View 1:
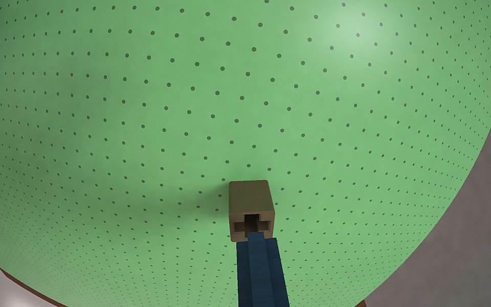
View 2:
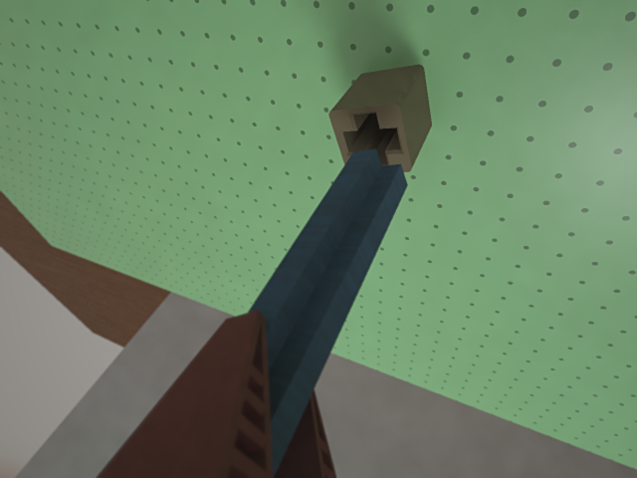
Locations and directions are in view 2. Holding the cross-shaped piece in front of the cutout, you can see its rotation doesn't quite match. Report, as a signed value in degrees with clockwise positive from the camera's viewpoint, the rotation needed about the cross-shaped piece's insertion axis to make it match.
+5 degrees

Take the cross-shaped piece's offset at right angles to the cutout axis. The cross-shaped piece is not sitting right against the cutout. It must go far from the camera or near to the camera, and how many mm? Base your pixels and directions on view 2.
Far from the camera, by 4.6 mm.

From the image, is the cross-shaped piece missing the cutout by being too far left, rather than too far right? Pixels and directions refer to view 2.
No
